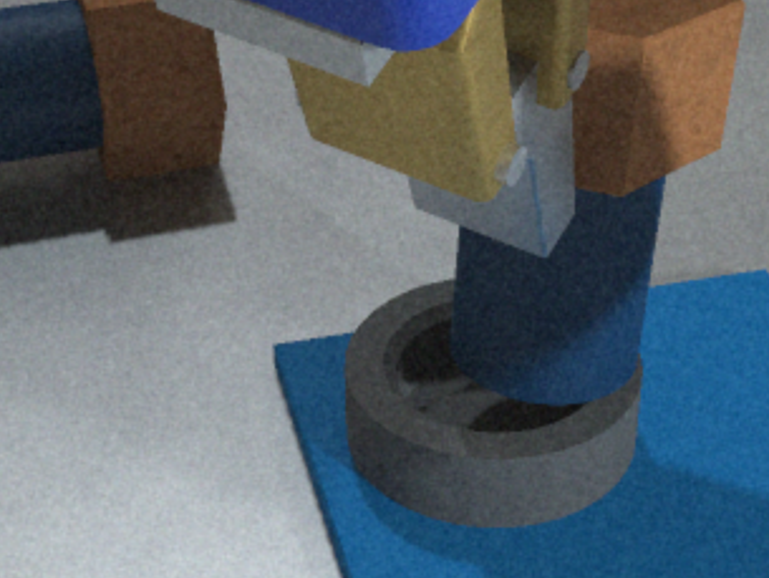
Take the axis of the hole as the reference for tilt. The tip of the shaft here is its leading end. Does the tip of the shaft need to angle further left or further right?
Further right
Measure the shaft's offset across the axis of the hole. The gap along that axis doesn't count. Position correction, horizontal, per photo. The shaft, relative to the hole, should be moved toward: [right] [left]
Left
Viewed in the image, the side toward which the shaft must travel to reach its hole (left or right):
Left
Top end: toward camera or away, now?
away
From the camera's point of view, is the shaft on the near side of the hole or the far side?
The far side.
